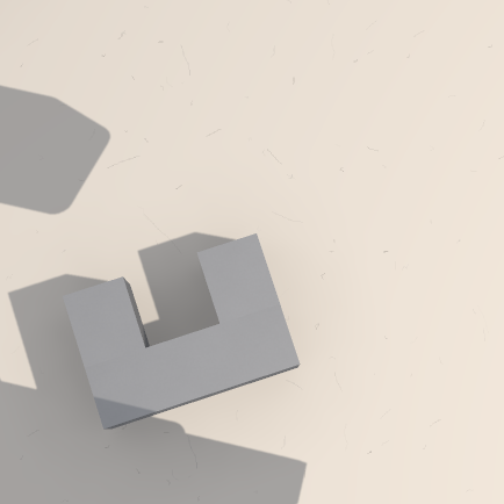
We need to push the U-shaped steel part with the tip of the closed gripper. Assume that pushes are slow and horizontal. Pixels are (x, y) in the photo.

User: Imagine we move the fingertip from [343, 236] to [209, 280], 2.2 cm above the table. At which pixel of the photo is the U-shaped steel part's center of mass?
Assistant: [185, 340]

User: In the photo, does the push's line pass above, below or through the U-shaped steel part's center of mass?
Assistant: Above it

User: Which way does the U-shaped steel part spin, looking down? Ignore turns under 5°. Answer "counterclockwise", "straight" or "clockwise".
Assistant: counterclockwise
